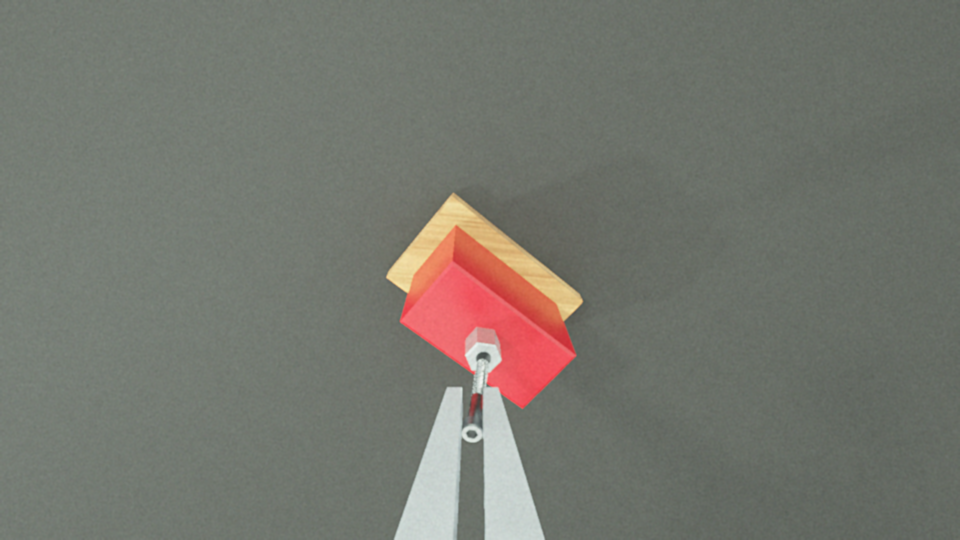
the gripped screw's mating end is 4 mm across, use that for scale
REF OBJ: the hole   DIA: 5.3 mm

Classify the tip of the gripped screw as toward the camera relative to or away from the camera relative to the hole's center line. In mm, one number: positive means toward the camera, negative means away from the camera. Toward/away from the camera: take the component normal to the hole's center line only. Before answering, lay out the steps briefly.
Tip at [482, 364], hole at [483, 358]
Gap along the axis ≈ 1.7 mm
Pushed straight in, it lands at [482, 361]
Its miss has a component of 3.1 px away from the camera
Scale that way ≈ 2.7 px/mm
Offset = 3.1 / 2.7 = 1.1 mm
So: -1.1

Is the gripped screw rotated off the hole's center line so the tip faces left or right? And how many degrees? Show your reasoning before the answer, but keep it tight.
Tip at [482, 364]
30 mm back along its center line: [472, 428]
If it were straight, that would be at [485, 422]
The difference has a component of 12.9 px left
At about 3.71 px/mm, that's 12.9 / 3.71 = 3.5 mm
Its back end leans asin(3.5 / 30) = 7° that way, so its tip points right
So: 7° right

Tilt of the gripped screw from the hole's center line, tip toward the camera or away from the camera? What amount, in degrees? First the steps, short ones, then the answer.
Tip at [482, 364]
30 mm back along its center line: [472, 428]
If it were straight, that would be at [485, 422]
The difference has a component of 6.7 px away from the camera
At about 3.09 px/mm, that's 6.7 / 3.09 = 2.2 mm
Its back end leans asin(2.2 / 30) = 4° that way, so its tip points toward the camera
So: 4° toward
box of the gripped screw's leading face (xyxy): [476, 359, 488, 369]
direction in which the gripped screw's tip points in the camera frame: [0.10, -0.42, 0.90]
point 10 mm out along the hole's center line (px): [484, 375]
